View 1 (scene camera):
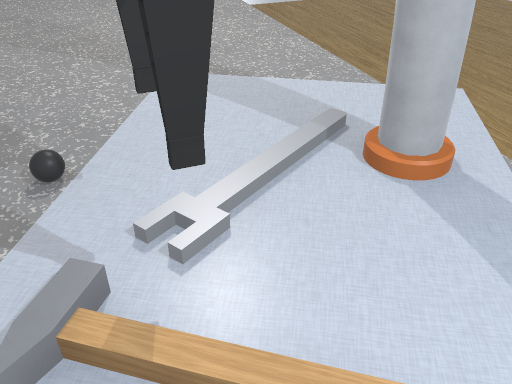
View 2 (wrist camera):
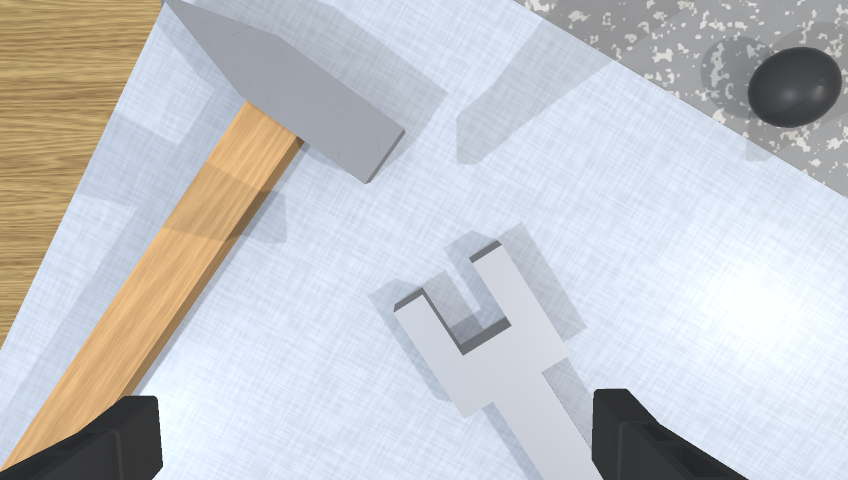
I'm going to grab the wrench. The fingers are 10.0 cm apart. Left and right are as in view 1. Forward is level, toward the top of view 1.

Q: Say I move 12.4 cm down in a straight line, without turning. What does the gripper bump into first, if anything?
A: The wrench
